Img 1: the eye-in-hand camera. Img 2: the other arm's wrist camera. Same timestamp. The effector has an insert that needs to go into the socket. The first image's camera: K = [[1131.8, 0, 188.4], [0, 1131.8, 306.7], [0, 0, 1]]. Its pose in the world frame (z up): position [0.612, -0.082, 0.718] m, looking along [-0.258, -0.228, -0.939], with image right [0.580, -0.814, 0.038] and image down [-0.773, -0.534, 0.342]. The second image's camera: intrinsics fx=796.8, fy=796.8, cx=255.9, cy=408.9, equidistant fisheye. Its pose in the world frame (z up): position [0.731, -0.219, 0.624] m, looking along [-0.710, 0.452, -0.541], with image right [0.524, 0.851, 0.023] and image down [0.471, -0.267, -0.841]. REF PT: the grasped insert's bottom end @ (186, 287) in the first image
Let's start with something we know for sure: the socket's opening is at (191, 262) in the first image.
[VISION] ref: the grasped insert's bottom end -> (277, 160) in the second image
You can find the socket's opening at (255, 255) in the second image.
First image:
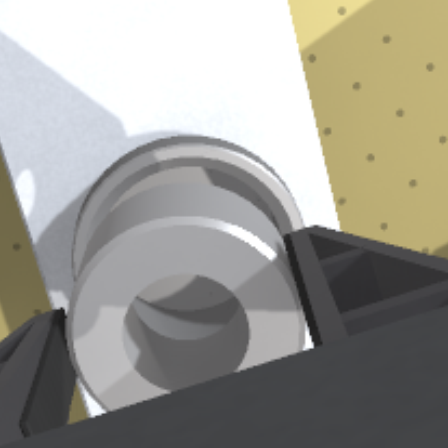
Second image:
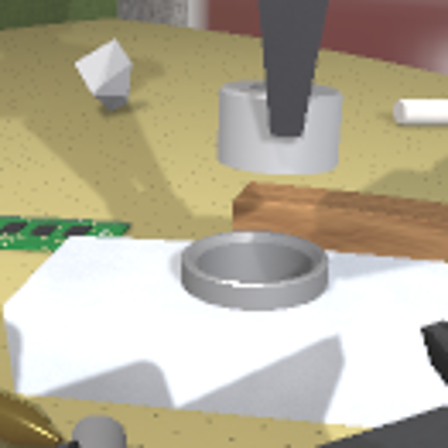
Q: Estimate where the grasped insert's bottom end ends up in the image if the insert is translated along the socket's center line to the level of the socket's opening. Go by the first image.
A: (180, 234)
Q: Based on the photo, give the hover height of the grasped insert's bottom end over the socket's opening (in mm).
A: 25.0
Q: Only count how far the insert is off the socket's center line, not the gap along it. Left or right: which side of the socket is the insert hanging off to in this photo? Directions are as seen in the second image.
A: right
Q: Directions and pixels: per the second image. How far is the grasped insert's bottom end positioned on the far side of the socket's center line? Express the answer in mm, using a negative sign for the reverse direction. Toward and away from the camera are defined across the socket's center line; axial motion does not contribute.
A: -0.1
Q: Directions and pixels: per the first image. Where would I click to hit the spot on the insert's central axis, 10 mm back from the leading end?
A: (186, 312)
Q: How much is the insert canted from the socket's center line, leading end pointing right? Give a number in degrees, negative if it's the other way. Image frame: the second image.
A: -1
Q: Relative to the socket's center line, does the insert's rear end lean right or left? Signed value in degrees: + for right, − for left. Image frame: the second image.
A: +1
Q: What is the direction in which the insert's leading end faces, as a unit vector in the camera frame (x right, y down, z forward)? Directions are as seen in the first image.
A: [0.00, -0.33, 0.94]
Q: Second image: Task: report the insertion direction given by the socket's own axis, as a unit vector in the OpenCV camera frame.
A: [-0.02, 0.84, 0.54]
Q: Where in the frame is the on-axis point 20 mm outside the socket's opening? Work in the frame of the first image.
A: (196, 305)
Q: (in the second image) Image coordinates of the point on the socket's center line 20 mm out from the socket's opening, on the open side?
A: (257, 179)
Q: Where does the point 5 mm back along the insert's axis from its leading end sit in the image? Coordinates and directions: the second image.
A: (278, 140)
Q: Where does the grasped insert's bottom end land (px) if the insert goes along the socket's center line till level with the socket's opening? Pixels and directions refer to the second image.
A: (274, 255)
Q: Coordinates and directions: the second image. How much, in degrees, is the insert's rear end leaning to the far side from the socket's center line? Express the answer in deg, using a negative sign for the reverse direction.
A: +2
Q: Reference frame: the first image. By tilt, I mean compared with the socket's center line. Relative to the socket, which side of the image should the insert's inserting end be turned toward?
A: Left
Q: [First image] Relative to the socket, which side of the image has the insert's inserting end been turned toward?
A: Right
